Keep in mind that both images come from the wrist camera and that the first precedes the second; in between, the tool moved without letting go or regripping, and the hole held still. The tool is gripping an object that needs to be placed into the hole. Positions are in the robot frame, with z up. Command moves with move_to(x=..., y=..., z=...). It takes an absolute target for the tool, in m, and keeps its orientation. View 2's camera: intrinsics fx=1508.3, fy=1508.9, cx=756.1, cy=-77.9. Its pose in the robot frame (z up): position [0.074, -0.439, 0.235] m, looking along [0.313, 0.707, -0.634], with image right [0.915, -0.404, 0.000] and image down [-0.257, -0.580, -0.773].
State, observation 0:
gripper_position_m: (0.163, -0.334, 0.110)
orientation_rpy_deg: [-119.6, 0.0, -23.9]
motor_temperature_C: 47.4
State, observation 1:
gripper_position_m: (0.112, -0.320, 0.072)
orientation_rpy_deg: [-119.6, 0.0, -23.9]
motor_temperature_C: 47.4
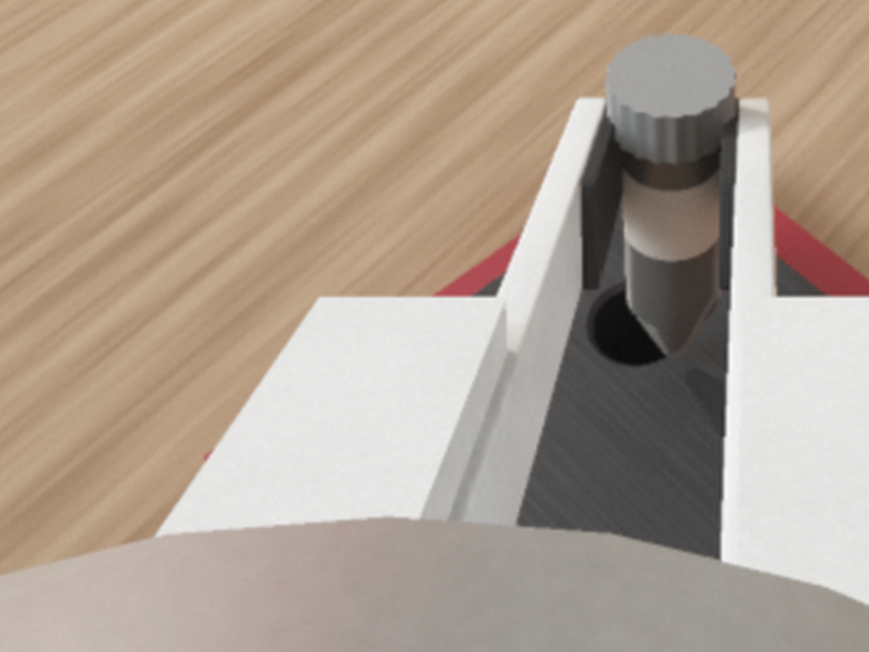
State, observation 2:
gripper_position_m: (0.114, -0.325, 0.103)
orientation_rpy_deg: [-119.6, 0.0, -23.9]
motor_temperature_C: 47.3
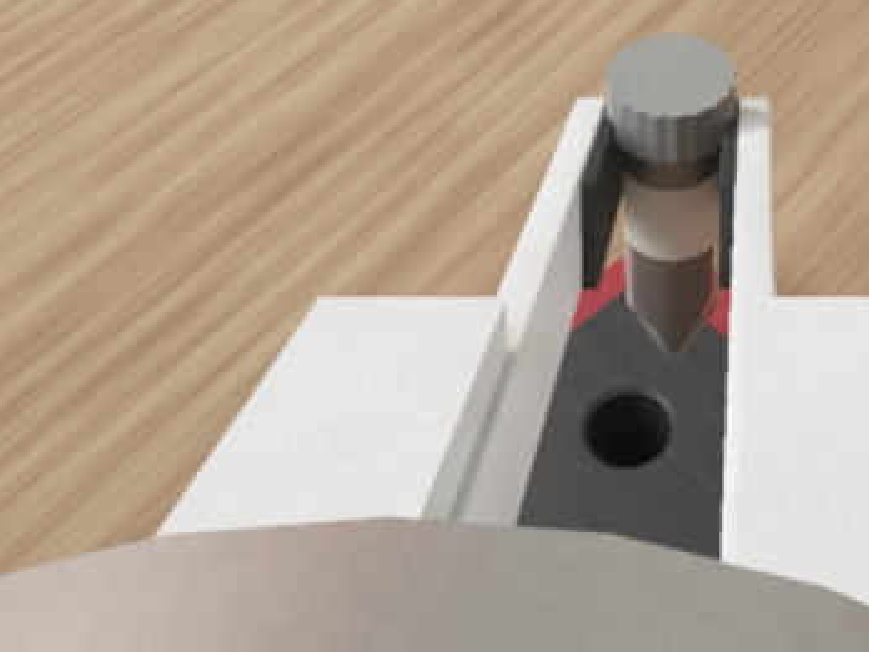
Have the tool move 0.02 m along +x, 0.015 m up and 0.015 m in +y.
move_to(x=0.134, y=-0.310, z=0.118)
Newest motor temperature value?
47.3 C
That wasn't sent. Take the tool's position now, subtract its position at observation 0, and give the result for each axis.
(-0.049, 0.009, -0.007)
